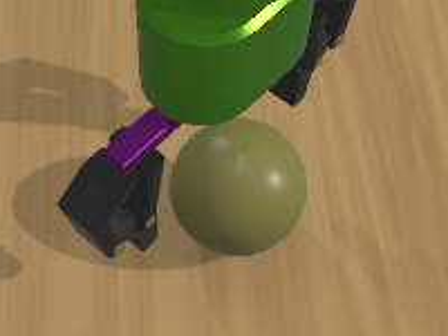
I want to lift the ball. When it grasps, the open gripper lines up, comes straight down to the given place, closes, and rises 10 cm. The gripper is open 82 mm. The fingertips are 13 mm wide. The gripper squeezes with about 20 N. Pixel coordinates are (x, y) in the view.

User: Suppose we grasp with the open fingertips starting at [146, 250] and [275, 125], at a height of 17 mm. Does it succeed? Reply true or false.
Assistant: true
